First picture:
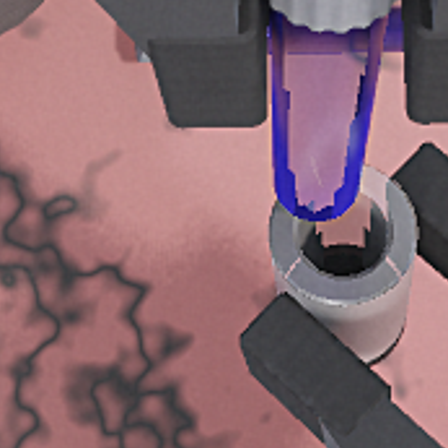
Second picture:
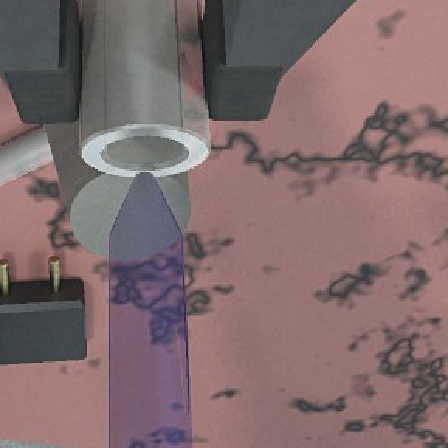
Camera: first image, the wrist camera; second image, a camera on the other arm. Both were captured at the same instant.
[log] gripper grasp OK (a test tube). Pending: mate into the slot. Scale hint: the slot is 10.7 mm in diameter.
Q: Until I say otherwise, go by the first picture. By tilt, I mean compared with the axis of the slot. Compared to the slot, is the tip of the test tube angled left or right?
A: Left.

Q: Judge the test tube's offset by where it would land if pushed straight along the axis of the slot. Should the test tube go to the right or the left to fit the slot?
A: It should go to the right.

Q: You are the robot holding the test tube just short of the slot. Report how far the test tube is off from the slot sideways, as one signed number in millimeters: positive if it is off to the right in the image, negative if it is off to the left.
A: -3.1 mm

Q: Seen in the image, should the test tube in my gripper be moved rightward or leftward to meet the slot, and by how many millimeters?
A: Rightward, 3.1 mm

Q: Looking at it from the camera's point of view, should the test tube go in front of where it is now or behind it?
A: front

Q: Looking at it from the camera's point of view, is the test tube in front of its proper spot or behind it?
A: behind

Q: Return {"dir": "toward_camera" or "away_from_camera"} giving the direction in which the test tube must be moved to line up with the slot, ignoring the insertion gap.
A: {"dir": "toward_camera"}

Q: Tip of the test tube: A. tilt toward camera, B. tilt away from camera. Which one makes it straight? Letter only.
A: A

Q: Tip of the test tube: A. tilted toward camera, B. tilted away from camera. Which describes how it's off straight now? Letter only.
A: B
